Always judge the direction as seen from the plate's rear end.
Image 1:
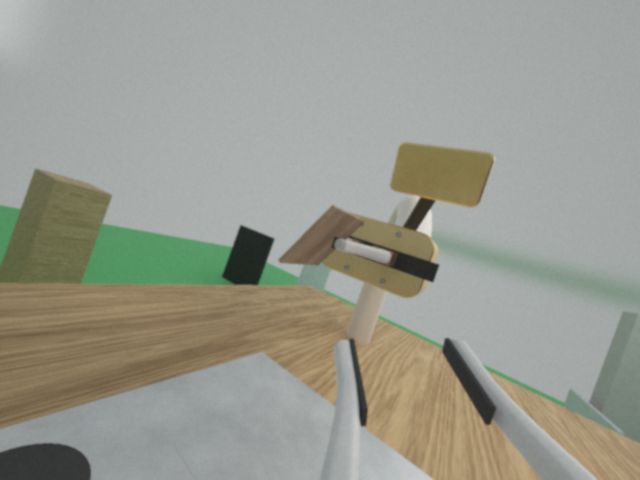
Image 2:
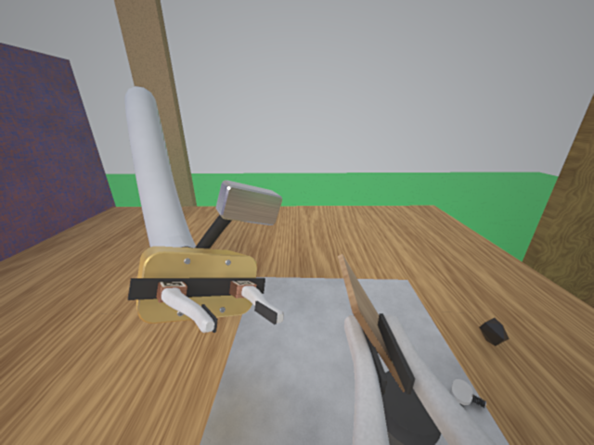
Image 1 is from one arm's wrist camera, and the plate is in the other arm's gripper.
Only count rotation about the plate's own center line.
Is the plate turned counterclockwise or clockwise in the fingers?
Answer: counterclockwise
